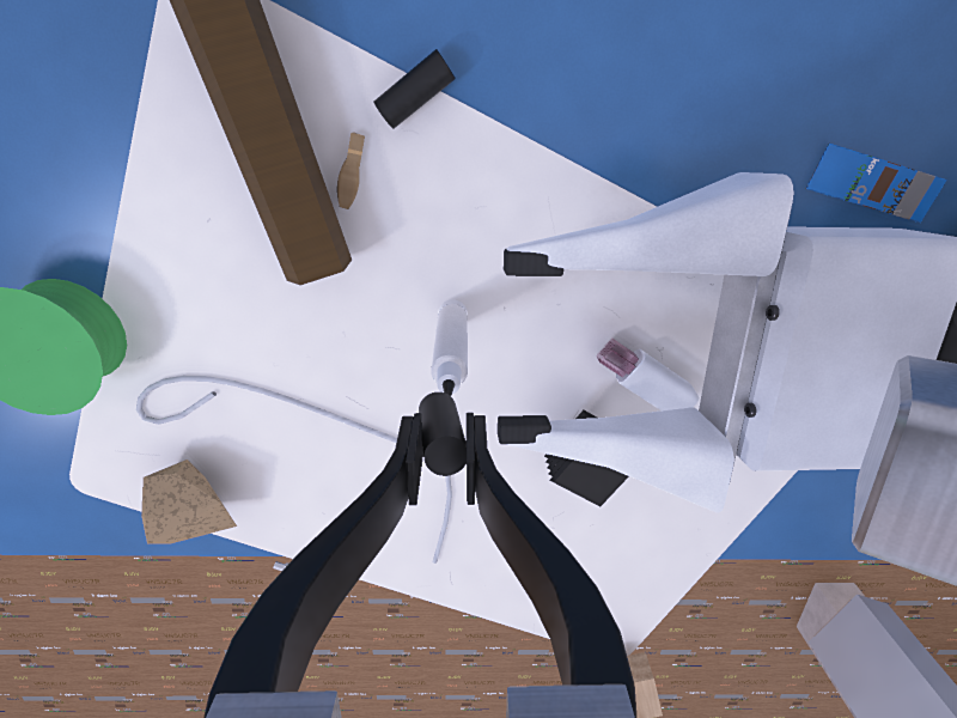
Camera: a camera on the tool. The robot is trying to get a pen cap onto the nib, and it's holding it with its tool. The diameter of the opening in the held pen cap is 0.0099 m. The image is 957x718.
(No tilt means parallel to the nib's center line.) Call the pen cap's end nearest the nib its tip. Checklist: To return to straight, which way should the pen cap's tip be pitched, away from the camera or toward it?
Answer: The tip should be pitched 7° toward the camera.
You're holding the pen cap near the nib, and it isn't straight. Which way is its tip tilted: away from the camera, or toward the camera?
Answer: away
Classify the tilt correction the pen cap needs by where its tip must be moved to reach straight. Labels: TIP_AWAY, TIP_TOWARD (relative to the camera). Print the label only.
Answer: TIP_TOWARD
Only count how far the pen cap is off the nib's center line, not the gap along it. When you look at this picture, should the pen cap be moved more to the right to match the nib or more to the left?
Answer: right
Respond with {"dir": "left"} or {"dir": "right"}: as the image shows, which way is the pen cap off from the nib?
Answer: {"dir": "left"}
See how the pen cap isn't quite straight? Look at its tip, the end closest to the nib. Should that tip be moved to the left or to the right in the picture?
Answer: Right
